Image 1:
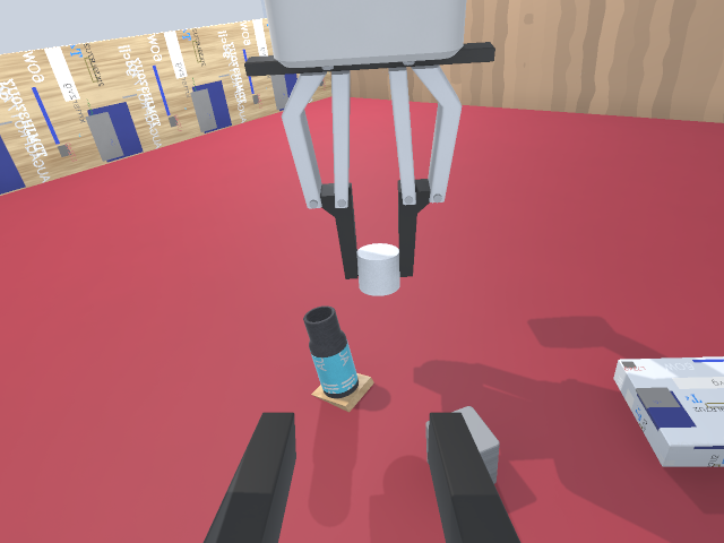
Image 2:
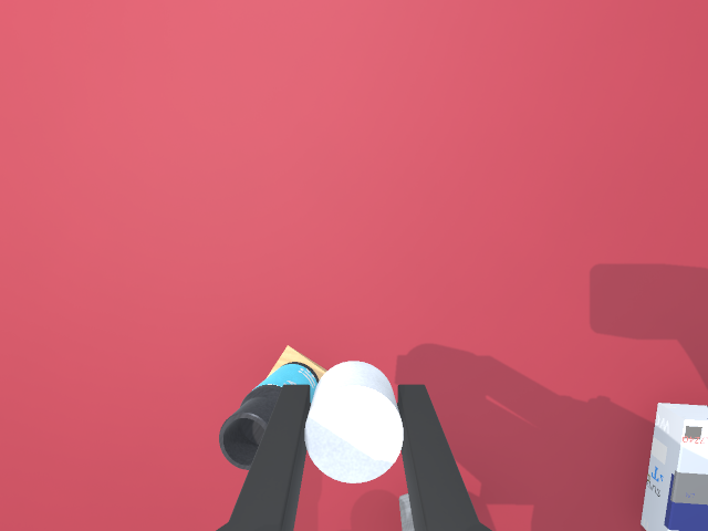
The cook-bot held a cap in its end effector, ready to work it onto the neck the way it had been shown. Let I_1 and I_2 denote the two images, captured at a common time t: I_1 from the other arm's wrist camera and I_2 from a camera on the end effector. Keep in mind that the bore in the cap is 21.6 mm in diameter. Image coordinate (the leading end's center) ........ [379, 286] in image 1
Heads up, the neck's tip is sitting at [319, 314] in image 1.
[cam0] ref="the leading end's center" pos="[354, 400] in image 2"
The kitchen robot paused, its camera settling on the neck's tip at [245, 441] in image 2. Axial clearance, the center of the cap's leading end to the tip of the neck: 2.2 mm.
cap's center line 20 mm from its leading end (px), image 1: [378, 257]
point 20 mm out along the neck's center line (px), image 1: [310, 285]
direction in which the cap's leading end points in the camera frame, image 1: [0.06, 0.90, 0.43]
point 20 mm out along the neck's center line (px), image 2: [215, 474]
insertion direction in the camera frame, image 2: [0.16, -0.03, 0.99]
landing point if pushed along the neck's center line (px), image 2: [355, 398]
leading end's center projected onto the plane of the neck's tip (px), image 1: [380, 289]

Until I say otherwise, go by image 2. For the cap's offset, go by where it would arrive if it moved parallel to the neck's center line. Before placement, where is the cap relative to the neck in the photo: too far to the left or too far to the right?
It's too far to the right.

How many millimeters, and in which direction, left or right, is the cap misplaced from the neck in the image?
38 mm, right

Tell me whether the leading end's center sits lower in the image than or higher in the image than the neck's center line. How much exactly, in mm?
higher, 17 mm

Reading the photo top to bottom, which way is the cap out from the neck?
Toward the top

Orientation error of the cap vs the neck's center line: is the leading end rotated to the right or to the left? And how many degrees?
left, 9 degrees

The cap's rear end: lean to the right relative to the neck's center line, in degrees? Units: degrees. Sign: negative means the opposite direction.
9
